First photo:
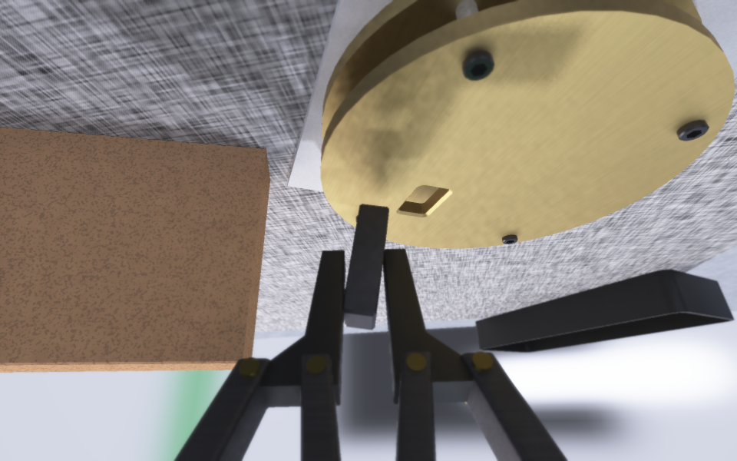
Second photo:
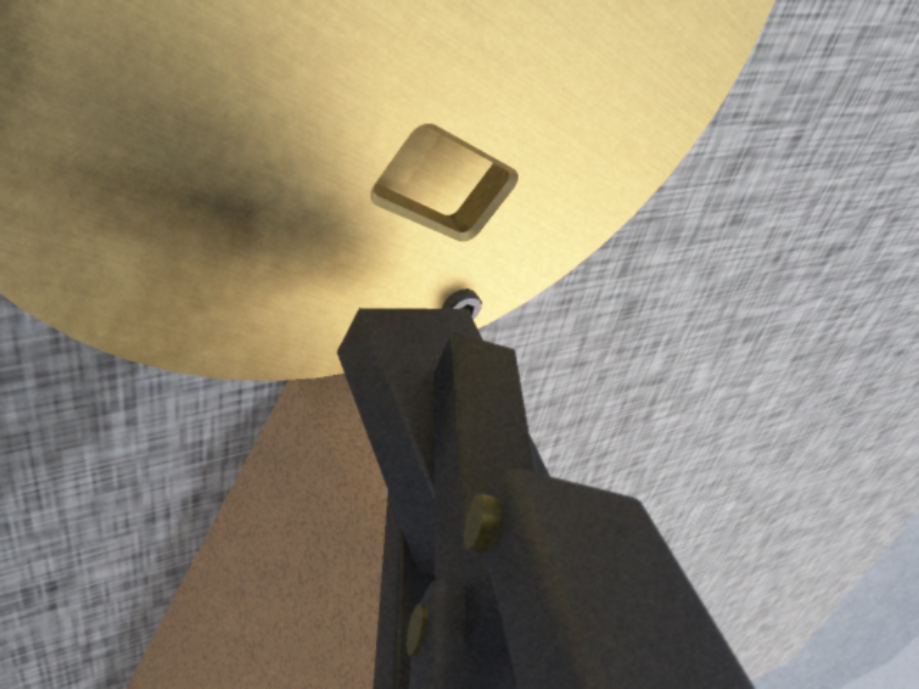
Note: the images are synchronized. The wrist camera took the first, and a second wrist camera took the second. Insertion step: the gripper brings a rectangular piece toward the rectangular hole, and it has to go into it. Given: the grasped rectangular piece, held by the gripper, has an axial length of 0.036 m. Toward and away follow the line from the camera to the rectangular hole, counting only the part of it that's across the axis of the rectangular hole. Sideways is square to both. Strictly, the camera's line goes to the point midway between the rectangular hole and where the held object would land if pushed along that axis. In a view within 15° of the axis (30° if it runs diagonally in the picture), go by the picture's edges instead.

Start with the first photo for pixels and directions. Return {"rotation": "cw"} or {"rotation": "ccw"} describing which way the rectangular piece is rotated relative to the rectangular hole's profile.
{"rotation": "ccw"}
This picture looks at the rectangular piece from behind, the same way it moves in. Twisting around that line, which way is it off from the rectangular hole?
Counterclockwise.
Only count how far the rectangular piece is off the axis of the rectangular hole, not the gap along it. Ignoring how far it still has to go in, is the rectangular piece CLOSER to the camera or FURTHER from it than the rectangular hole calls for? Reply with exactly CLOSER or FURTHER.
CLOSER
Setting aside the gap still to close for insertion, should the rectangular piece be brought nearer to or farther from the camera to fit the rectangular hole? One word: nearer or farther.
farther
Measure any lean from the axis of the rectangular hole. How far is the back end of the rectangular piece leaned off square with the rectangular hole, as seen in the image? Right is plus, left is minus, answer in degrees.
-9°
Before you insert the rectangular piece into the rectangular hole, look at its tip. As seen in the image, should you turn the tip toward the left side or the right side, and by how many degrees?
The left side, 9 degrees
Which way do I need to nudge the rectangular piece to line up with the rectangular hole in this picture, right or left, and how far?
Right, 18 mm
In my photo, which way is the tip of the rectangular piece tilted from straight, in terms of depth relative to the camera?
Away from the camera
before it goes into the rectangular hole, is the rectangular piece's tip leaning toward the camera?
no
